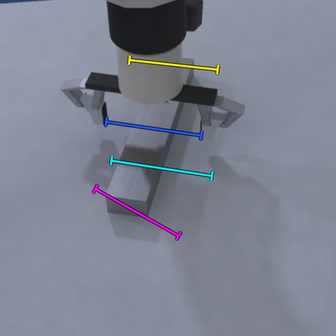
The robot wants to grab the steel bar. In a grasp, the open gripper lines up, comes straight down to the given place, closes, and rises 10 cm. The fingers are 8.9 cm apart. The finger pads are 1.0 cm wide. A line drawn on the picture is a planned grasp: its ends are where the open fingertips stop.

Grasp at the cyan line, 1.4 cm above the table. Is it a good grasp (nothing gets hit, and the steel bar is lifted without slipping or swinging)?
No.
